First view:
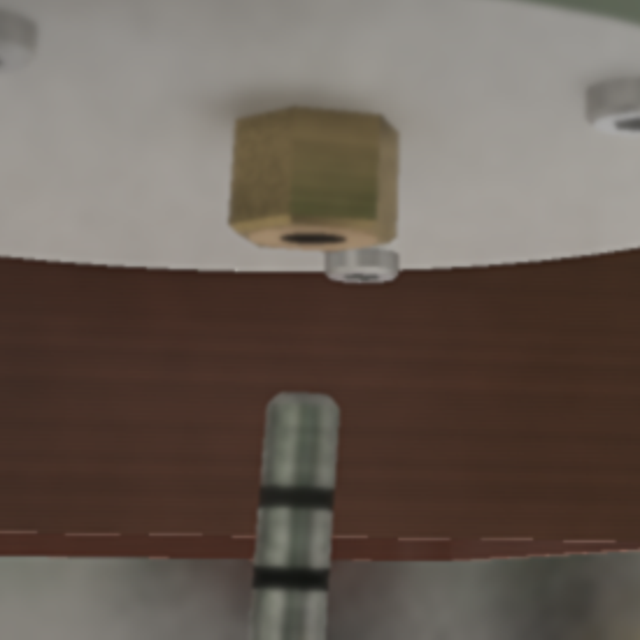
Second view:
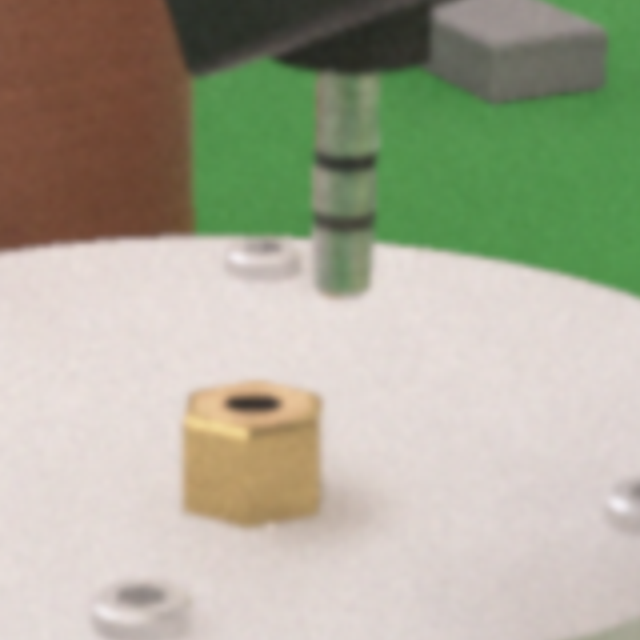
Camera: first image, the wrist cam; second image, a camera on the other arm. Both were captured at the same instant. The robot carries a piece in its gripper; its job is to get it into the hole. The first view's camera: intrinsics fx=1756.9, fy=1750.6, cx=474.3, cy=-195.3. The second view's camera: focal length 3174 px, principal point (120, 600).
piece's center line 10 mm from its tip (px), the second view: (346, 125)
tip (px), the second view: (341, 294)
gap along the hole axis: 9.0 mm
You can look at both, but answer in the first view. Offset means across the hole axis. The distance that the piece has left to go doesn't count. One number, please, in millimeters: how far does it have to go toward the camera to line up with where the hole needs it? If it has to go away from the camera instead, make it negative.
-7.8 mm
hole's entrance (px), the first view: (313, 238)
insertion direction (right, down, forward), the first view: [0.01, -0.91, 0.41]
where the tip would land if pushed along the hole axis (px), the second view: (340, 439)
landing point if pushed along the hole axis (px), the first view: (312, 210)
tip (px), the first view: (304, 395)
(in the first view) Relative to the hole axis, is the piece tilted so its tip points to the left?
no
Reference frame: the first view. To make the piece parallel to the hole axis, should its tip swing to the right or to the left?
left
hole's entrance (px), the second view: (253, 404)
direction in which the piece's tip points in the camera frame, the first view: [0.04, -0.91, 0.41]
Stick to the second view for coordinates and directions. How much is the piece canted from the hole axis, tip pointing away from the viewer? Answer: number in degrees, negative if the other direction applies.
-1
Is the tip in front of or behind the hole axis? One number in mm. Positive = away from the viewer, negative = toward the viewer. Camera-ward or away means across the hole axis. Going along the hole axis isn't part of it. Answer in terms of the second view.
-5.8
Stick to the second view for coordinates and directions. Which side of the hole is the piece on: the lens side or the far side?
the lens side
